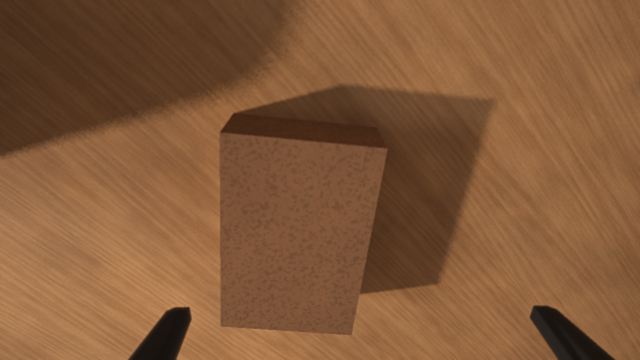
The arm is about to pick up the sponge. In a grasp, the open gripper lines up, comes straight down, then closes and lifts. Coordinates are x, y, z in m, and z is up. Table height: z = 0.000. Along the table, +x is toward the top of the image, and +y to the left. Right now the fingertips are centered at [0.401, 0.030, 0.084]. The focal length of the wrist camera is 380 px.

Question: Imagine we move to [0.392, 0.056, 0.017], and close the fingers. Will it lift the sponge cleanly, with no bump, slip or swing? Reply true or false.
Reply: true
